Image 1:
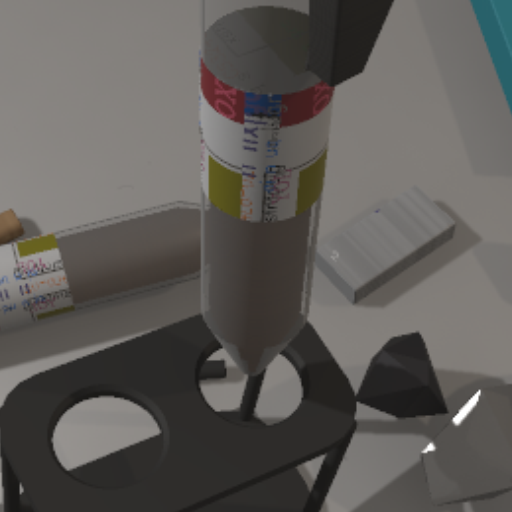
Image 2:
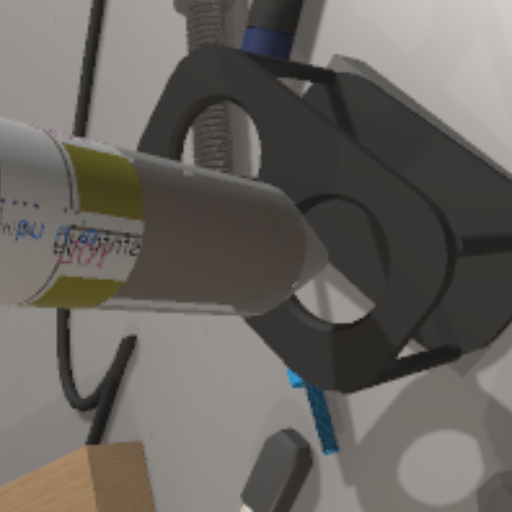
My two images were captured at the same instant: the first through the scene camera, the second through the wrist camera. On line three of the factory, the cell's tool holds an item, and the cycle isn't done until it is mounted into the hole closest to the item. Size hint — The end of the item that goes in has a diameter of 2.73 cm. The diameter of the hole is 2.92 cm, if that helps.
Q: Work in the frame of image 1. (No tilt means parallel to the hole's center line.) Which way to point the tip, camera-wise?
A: Away from the camera.

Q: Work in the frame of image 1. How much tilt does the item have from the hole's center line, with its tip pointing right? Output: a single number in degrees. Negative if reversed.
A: +7

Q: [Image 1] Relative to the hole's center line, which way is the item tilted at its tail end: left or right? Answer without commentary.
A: left

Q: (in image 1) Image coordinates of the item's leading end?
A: (251, 365)

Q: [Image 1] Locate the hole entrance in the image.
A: (252, 378)

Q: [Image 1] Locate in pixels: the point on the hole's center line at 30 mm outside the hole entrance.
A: (270, 313)

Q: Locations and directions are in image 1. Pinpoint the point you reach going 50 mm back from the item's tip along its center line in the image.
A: (258, 235)

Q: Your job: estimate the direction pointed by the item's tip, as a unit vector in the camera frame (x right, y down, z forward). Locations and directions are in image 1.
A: [-0.01, 0.56, 0.83]

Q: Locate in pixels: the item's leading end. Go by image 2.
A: (315, 258)

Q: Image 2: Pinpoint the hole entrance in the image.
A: (327, 262)

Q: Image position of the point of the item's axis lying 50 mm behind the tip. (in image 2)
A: (162, 236)

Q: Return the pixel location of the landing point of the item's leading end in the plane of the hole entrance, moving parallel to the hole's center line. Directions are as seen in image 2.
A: (328, 257)

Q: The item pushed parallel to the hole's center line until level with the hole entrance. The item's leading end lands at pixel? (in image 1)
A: (248, 376)
